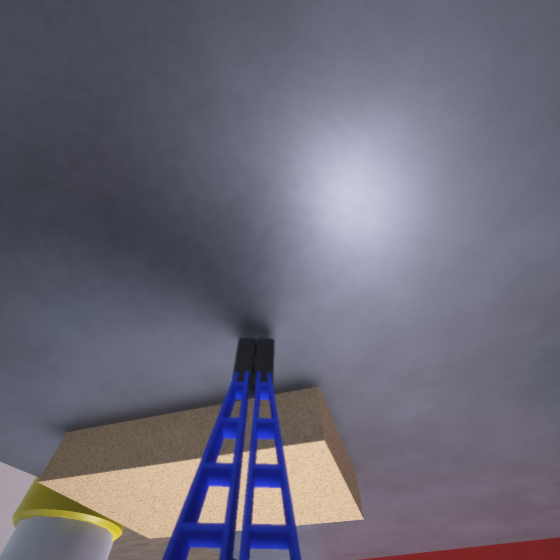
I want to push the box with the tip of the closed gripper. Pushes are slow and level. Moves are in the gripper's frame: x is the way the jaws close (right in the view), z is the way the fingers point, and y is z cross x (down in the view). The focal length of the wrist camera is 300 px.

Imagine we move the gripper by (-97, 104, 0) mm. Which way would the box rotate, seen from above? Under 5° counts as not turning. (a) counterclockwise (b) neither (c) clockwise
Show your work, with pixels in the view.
The push goes from (256, 344) to (114, 446).
In the view, it goes mostly left.
The center of mass is at (218, 476). Projected to the push's height, it's at (220, 461).
The push's line passes above the center of mass.
Pushing left, above the center of mass, turns it counterclockwise.
Answer: a
